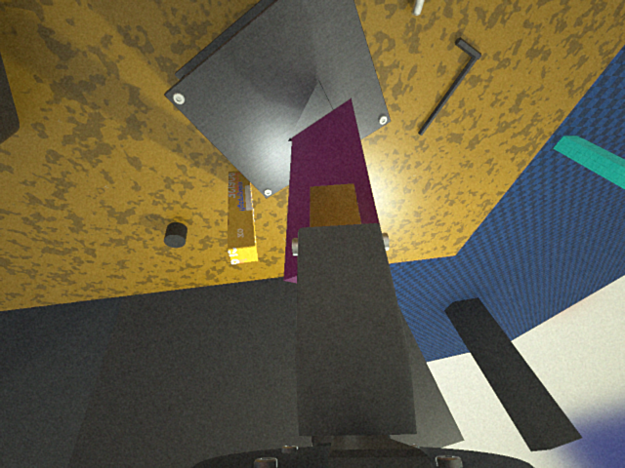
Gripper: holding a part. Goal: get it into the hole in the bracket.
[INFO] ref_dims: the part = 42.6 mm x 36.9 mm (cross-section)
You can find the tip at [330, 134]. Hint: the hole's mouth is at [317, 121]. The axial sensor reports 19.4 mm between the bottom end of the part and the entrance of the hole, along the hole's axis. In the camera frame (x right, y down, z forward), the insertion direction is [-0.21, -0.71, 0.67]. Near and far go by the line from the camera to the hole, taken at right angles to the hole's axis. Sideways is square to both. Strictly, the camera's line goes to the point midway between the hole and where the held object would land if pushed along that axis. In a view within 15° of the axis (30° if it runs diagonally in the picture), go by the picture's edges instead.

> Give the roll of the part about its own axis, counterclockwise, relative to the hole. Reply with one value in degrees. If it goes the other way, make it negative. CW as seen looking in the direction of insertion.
-24
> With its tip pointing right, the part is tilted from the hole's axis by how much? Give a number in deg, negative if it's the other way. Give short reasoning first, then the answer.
Tip at [330, 134]
30 mm back along its center line: [333, 164]
If it were straight, that would be at [344, 158]
The difference has a component of 12.5 px left
At about 1.84 px/mm, that's 12.5 / 1.84 = 6.8 mm
Its tail end leans asin(6.8 / 30) = 13° that way, so its tip points right
Final answer: 13
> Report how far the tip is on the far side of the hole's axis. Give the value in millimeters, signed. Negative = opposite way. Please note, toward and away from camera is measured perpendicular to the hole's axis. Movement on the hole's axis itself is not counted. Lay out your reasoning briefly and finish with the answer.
Tip at [330, 134], hole at [317, 121]
Gap along the axis ≈ 19.4 mm
Pushed straight in, it lands at [322, 121]
Its miss has a component of 3.0 px to the far side
Scale that way ≈ 1.39 px/mm
Offset = 3.0 / 1.39 = 2.2 mm
Final answer: 2.2
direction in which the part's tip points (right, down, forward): [-0.02, -0.80, 0.60]
